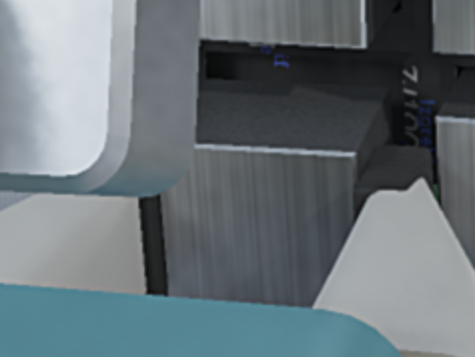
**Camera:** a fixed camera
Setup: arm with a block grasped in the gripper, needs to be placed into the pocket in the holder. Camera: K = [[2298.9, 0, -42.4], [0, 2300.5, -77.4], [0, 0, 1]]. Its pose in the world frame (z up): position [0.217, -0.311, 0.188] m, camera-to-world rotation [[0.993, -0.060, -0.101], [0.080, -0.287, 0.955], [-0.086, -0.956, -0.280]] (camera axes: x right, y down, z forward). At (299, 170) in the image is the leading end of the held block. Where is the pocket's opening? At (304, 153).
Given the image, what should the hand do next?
It's lined up and straight, so guide it straight in.
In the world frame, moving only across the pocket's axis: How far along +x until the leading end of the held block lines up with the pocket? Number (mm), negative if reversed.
-0.5
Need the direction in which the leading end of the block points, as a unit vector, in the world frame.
[0.29, 0.96, 0.02]
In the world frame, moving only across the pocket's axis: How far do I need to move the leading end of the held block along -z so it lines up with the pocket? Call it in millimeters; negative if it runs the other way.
-0.6
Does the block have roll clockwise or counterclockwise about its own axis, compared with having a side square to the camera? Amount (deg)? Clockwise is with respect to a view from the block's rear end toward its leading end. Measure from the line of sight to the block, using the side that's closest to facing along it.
counterclockwise, 29.7°
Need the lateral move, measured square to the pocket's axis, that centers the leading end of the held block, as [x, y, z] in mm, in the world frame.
[-0.5, 0.2, 0.6]
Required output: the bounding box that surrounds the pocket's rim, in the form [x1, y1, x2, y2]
[201, 53, 408, 255]
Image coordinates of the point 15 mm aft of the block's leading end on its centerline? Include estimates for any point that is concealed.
(274, 215)
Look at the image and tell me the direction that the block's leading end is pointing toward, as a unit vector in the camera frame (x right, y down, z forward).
[0.36, -0.32, 0.88]
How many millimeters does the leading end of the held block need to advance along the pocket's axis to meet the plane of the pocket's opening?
4.8 mm
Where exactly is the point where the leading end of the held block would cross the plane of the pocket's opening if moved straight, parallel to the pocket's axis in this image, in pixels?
(308, 158)
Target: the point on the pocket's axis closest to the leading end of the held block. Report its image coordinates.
(295, 166)
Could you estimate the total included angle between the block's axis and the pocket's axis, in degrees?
2.2°
